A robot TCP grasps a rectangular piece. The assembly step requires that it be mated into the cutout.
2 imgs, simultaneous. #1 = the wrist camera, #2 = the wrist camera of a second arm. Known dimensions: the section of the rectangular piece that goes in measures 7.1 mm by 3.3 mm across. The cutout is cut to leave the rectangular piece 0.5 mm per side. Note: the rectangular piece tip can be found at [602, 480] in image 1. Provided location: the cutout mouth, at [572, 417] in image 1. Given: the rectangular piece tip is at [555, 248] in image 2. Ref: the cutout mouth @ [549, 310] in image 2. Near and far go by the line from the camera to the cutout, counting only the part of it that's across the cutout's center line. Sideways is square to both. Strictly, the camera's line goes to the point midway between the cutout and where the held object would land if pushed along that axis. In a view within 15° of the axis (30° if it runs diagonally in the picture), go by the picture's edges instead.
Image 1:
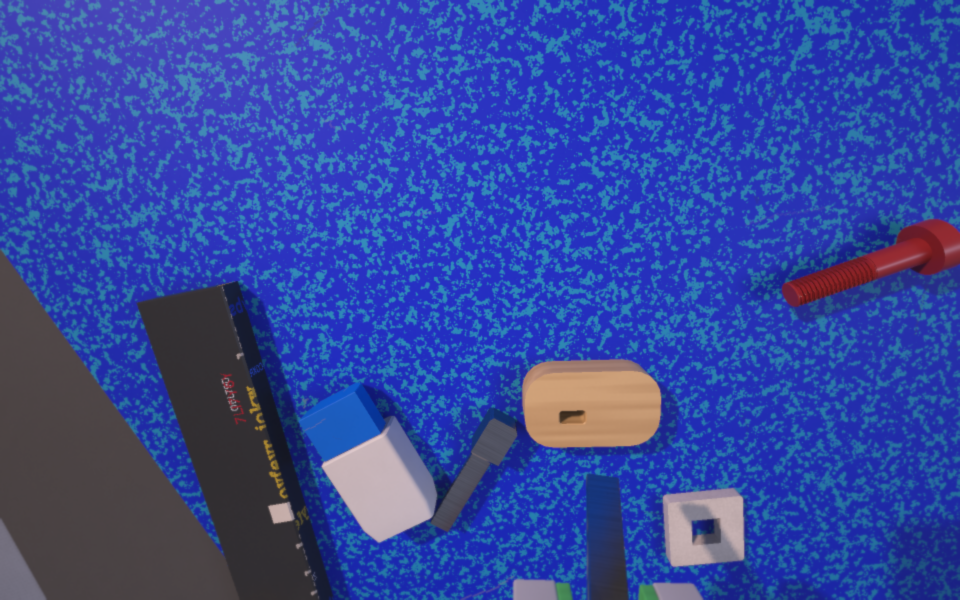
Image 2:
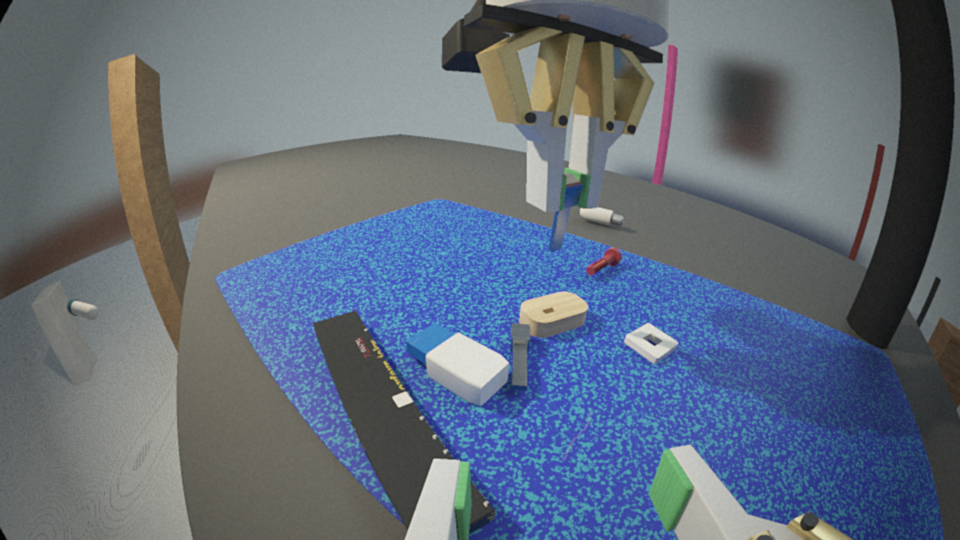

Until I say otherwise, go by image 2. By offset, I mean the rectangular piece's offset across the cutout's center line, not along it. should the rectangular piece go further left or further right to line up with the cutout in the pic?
further right

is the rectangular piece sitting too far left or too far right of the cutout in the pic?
too far left

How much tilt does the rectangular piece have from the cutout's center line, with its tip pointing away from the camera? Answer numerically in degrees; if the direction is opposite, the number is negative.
20.3

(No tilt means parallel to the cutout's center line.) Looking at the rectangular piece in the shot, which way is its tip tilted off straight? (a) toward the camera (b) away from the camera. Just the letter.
b

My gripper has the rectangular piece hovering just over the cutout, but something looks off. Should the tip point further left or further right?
Further right.

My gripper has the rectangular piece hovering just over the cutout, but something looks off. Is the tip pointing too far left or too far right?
Too far left.

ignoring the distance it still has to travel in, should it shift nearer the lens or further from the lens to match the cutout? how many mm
nearer the lens, 2.3 mm
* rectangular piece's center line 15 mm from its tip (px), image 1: [604, 541]
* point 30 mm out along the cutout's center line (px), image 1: [594, 471]
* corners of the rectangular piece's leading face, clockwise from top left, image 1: [586, 473], [619, 477], [617, 487], [585, 483]
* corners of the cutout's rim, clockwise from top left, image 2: [541, 310], [552, 307], [557, 310], [545, 313]
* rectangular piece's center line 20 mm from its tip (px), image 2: [560, 220]
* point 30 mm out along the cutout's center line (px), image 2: [556, 264]
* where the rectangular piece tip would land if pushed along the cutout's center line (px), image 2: [546, 307]
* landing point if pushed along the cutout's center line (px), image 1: [572, 408]
